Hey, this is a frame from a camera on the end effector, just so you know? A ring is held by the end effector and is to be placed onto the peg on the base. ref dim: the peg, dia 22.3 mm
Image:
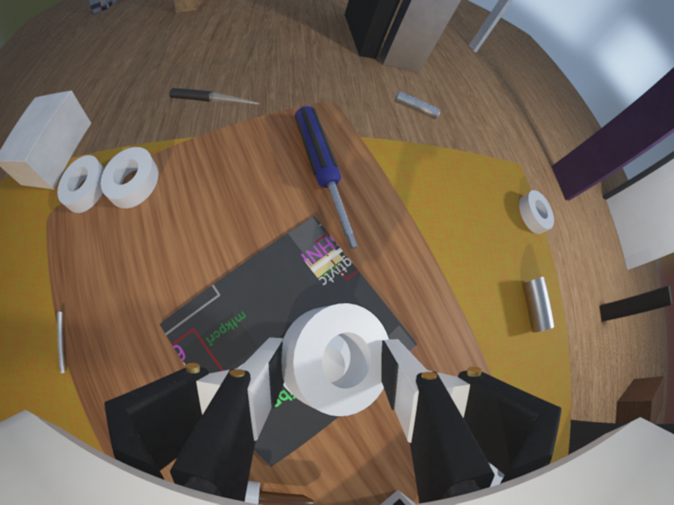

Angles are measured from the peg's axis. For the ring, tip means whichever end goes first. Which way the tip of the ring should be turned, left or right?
It should be turned to the right.
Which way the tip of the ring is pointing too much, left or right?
It points too much to the left.
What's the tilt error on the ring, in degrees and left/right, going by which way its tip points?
19° left
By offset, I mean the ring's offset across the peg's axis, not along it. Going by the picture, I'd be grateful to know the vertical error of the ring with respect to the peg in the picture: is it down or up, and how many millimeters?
Up, 5.2 mm
